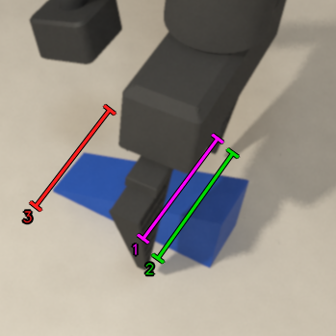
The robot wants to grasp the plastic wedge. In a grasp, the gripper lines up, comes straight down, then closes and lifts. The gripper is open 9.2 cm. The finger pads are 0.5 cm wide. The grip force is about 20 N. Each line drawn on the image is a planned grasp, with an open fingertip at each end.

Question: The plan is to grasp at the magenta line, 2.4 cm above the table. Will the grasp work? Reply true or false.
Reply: true
